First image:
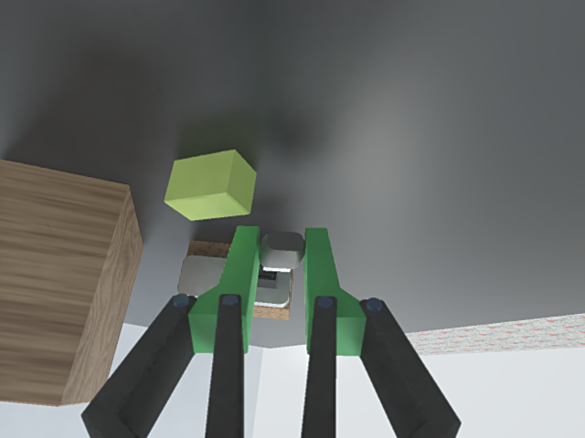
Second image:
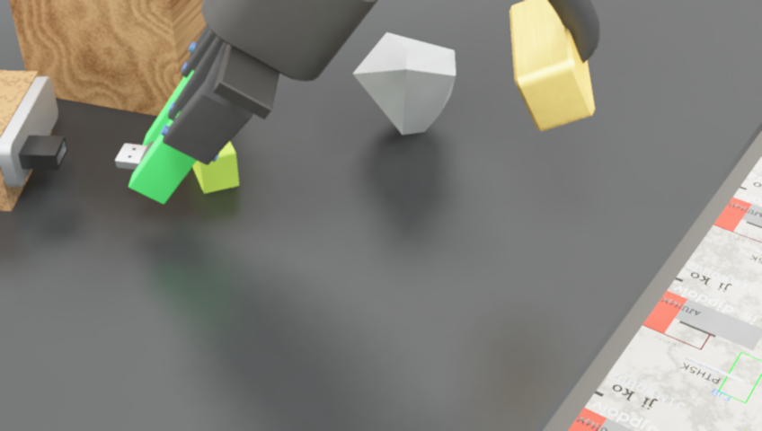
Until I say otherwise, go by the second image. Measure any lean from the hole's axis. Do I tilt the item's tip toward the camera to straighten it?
Yes.

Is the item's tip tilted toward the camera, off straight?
No.

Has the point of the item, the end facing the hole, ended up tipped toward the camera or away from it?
Away from it

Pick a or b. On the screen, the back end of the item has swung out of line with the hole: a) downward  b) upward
a

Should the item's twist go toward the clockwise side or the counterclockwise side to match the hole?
clockwise

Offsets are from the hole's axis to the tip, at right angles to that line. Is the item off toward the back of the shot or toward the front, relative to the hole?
Toward the front

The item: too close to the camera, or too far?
Too close

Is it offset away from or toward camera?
Toward
